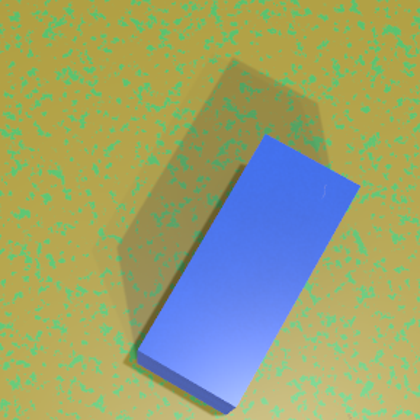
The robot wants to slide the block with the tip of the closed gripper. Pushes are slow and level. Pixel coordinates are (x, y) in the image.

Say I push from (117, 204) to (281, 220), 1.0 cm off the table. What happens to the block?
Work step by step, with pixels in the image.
In the image, it goes mostly right.
The center of mass is at (245, 277).
The push's line passes above the center of mass.
Pushing right, above the center of mass, turns it clockwise.
Answer: It slides, and turns clockwise by about 35° (seen from above).
